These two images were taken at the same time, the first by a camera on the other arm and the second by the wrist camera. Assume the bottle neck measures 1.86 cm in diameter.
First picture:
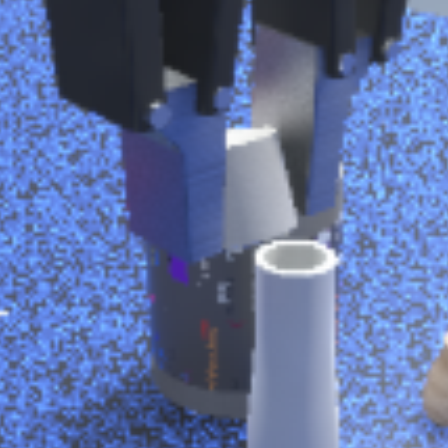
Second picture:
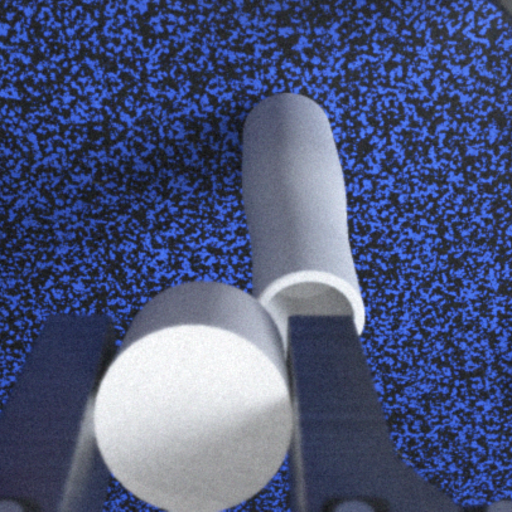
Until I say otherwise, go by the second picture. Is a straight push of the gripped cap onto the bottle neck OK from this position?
No. Tilt the gripped cap's tail end 18 degrees to the far side, pivoting on its leading end. Shift the gripped cap 16.5 mm right and 0.7 mm to the far side. Then guide it straight on.
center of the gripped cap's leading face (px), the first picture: (241, 235)
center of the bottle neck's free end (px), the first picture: (295, 256)
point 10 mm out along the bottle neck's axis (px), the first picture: (296, 217)
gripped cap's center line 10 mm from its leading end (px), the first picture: (231, 190)
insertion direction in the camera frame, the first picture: [-0.07, 0.88, 0.47]
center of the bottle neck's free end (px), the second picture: (308, 320)
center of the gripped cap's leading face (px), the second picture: (204, 359)
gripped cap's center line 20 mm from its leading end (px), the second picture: (194, 417)
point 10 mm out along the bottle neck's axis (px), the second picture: (312, 359)
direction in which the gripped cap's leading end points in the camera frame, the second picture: [0.00, -0.12, 0.99]
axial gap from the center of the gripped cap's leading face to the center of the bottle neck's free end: 10.6 mm
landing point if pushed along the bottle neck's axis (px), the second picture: (207, 318)
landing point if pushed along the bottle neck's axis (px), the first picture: (241, 278)
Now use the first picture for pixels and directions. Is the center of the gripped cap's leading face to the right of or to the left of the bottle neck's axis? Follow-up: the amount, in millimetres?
left, 12.0 mm
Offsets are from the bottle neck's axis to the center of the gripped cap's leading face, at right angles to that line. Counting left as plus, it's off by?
12.0 mm
